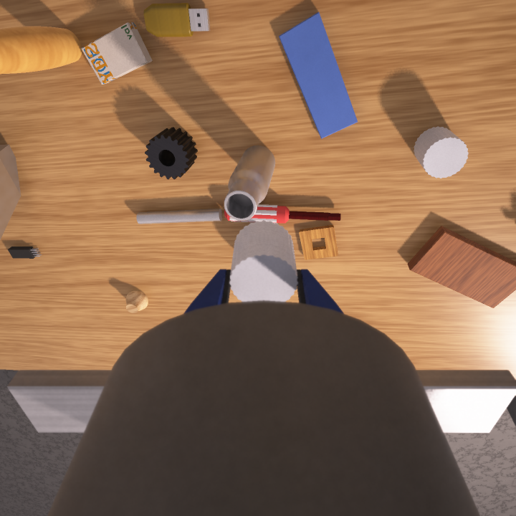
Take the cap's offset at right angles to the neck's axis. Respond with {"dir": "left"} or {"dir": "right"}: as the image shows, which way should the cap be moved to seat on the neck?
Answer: {"dir": "left"}
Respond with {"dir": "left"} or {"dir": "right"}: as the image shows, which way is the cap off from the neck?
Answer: {"dir": "right"}
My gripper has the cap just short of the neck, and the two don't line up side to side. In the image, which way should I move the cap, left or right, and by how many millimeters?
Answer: Left, 18.6 mm
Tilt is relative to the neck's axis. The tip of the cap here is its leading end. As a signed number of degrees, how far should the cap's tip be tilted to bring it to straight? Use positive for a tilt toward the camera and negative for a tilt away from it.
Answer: +2.7°
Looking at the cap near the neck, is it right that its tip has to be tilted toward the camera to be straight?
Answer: Yes
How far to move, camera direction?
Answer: 12.2 mm away from the camera.
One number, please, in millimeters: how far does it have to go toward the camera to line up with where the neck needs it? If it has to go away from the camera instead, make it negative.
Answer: -12.2 mm
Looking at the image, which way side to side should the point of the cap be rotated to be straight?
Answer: Right
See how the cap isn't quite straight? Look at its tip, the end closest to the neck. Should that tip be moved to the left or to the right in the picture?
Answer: Right
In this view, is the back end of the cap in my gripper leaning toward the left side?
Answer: No
